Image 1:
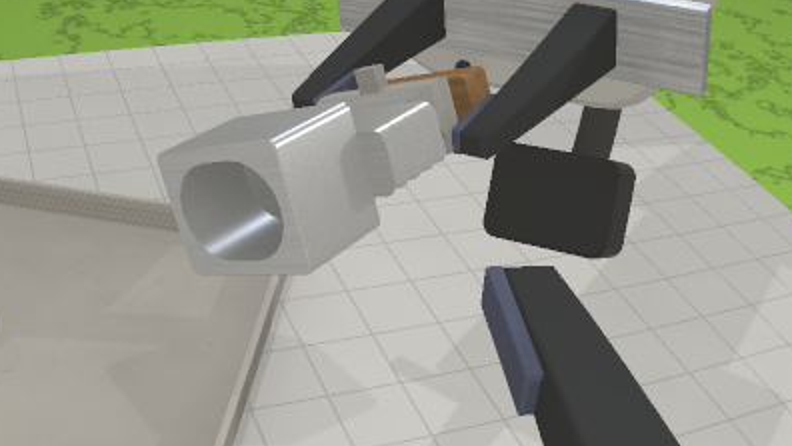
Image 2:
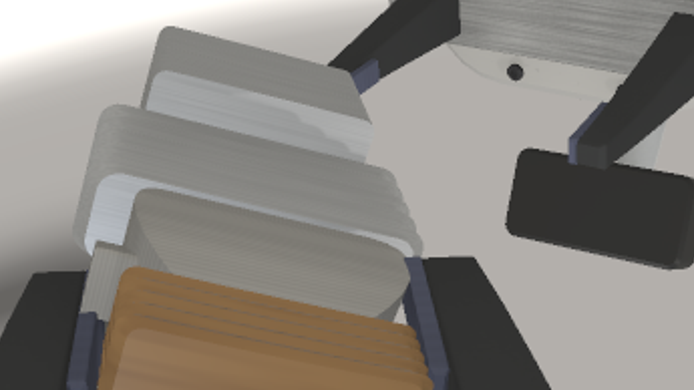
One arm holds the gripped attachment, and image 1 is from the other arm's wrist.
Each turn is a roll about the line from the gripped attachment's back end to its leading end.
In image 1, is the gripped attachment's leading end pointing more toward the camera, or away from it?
toward

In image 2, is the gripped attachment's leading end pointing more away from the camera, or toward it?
away

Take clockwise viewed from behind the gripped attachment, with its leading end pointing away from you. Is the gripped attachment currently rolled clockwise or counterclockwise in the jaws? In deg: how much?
clockwise, 18°

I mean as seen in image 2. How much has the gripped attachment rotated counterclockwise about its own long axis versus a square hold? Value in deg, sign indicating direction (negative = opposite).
-18
